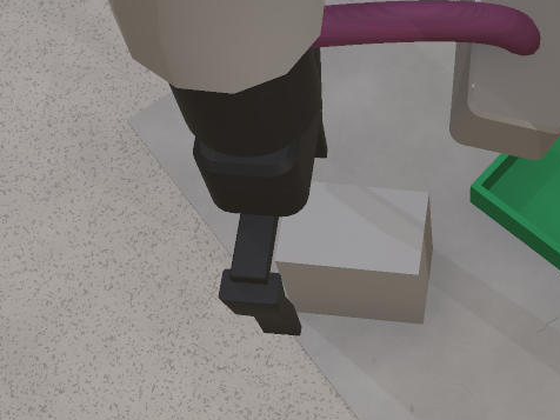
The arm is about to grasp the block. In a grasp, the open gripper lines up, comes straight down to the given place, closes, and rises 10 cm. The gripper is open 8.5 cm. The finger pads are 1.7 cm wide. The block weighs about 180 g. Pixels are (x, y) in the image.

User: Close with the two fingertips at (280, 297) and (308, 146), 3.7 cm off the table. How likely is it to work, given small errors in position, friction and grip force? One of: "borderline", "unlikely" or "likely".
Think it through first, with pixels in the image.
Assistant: Way in: clear.
The fingers overlap it by 3.2 cm from their tips.
Width at the pads: 4.4 cm
Once gripped, the pads press on it about 5° from head-on.
Weight: about 180 g
Center of mass: (358, 254), 3.3 cm horizontally from the middle of where it's gripped
The pads can hold that.
Answer: likely
